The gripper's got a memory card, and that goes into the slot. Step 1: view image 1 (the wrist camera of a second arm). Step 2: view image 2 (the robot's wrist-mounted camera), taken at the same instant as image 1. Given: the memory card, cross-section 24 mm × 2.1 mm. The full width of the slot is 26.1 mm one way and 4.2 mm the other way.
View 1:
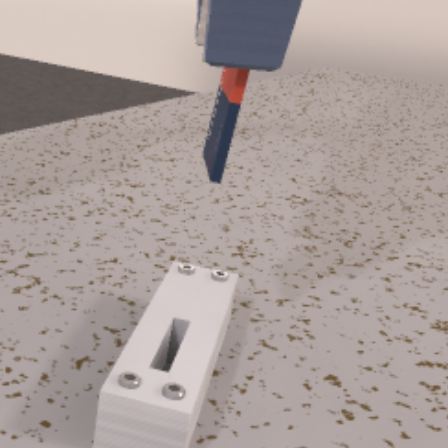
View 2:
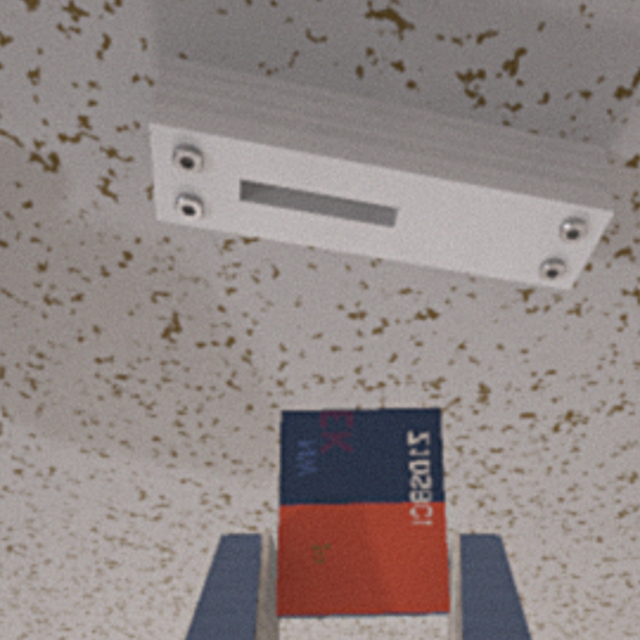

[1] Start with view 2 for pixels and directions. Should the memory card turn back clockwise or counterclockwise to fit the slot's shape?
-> clockwise
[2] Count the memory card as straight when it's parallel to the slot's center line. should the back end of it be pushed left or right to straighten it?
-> left
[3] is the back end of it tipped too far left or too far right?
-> right
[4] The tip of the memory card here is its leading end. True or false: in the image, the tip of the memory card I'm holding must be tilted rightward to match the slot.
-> True
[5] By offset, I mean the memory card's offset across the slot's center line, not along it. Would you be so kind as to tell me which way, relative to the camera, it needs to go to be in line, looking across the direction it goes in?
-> Toward the camera
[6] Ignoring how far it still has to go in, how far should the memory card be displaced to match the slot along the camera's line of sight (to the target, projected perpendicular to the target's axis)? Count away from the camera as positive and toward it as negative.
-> -2 mm
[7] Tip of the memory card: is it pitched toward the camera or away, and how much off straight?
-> Toward, 4.2°
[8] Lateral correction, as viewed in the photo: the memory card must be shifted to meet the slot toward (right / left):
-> Left
